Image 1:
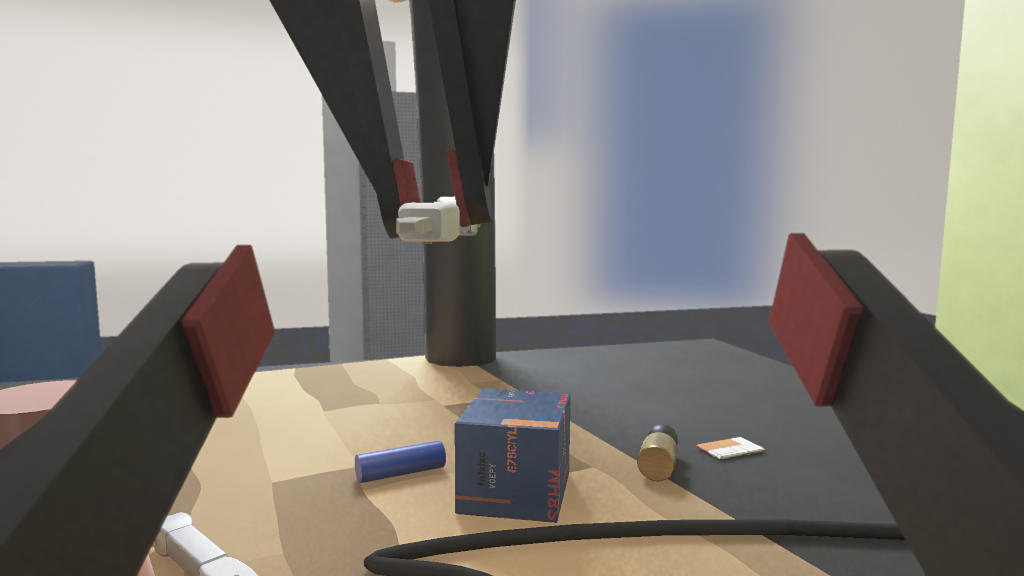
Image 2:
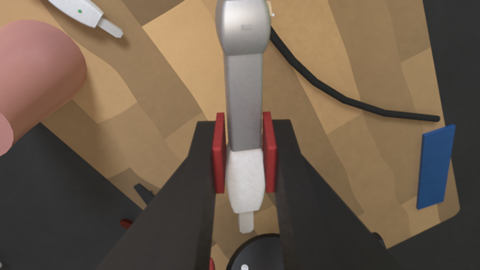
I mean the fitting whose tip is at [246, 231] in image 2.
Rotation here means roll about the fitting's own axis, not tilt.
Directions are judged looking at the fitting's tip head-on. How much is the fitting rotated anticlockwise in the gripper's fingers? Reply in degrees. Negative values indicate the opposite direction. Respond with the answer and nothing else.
-10

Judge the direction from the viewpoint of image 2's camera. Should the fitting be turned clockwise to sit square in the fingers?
Yes

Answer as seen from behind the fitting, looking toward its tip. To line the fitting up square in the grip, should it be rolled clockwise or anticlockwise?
Clockwise
